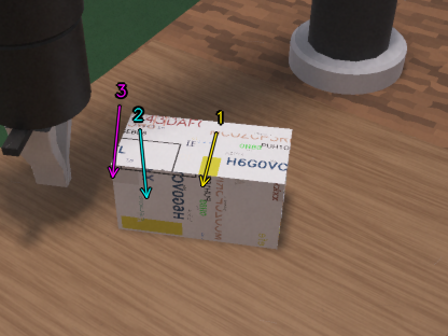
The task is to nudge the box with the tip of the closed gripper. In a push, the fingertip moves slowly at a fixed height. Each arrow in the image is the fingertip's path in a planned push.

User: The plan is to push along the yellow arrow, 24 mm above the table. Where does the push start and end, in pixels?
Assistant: From (216, 132) to (202, 185)

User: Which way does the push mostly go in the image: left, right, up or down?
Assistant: down

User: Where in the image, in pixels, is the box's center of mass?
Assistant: (203, 180)

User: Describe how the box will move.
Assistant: It slides along with almost no turn.
